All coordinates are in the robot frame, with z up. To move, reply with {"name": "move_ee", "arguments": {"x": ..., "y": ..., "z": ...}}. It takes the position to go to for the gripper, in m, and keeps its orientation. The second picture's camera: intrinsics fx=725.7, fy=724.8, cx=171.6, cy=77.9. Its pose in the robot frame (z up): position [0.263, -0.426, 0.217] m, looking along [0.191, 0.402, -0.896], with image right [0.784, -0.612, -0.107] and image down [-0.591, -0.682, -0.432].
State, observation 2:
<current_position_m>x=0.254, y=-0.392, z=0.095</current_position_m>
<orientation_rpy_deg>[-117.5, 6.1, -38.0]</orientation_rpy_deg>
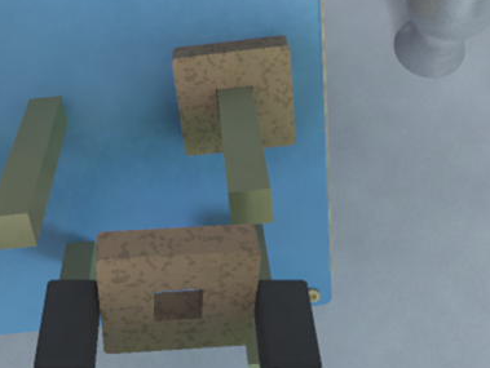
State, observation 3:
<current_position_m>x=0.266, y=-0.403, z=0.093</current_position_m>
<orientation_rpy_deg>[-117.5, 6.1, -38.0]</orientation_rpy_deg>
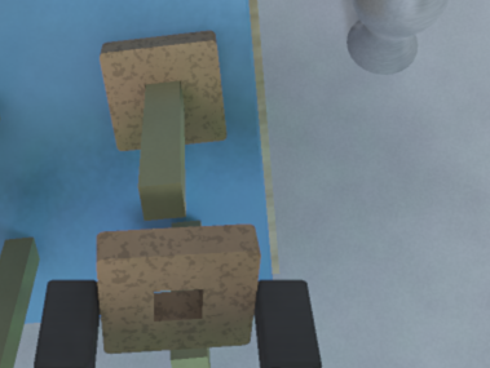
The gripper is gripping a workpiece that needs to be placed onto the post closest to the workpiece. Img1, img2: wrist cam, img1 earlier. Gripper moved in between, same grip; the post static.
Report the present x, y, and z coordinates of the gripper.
x=0.266, y=-0.403, z=0.093
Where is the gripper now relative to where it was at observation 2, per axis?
x=0.012, y=-0.011, z=-0.002
